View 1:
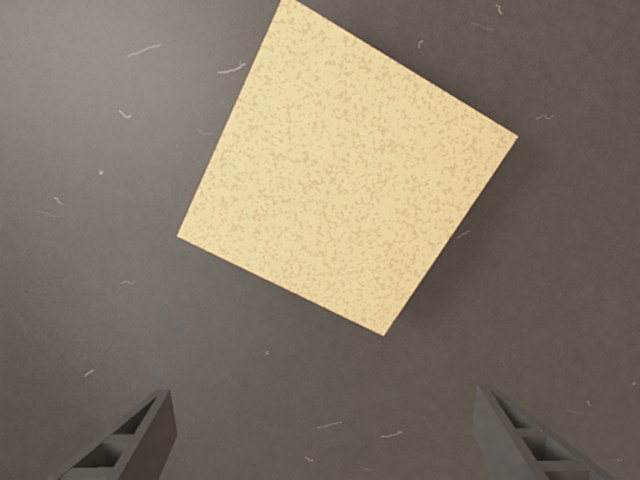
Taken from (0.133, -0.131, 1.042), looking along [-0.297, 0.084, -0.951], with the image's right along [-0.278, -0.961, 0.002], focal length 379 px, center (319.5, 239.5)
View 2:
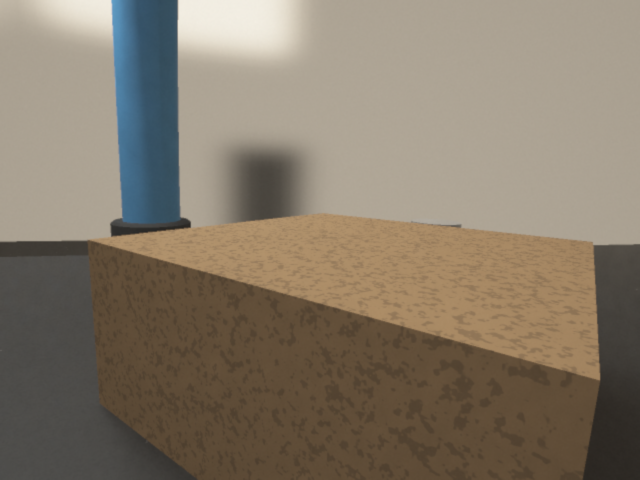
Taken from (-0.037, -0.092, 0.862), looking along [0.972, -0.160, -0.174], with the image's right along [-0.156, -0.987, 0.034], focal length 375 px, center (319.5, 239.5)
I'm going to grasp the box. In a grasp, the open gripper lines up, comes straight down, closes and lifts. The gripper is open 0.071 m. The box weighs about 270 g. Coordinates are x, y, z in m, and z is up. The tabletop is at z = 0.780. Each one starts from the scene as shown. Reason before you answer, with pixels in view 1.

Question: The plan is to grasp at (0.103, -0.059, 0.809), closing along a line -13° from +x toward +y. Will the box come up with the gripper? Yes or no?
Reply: Open fingertips: (212, 139) and (228, 252)
Their height above the table: 0.029 m
Way in: clear.
The fingers overlap it by 0.029 m from their tips.
They meet a corner or a slope.
That's too steep for friction to hold.
Answer: No

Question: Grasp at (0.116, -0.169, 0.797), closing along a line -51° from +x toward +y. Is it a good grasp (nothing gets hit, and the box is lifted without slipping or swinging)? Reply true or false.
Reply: Open fingertips: (351, 173) and (422, 74)
Their height above the table: 0.017 m
Way in: a finger hits the box at (347, 177).
Answer: false
